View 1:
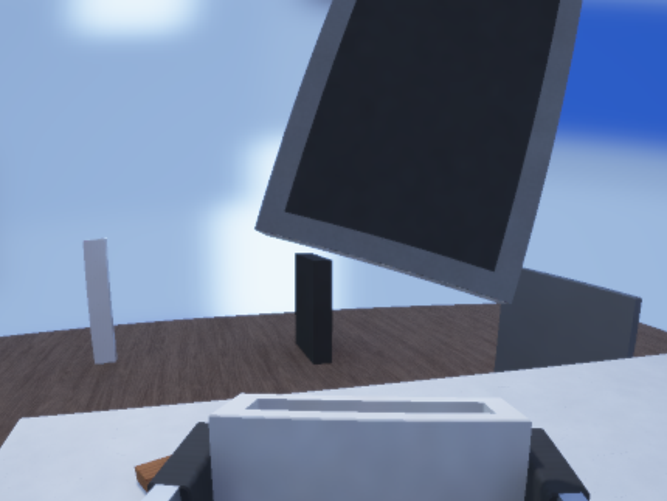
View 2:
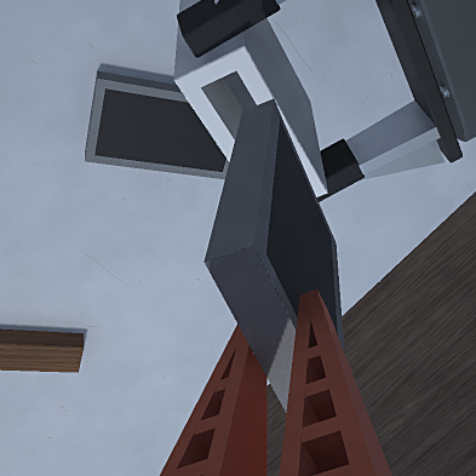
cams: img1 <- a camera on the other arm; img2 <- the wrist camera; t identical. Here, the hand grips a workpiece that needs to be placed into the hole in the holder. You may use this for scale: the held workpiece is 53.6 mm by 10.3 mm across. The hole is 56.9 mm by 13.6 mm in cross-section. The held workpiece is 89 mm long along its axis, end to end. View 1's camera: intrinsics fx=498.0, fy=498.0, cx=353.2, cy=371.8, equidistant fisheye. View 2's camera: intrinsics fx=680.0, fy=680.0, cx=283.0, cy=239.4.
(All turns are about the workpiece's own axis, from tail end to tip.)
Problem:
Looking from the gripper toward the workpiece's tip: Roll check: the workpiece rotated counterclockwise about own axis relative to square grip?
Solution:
No
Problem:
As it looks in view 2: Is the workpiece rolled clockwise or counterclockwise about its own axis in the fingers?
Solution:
Clockwise
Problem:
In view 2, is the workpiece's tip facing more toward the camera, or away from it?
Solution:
Away
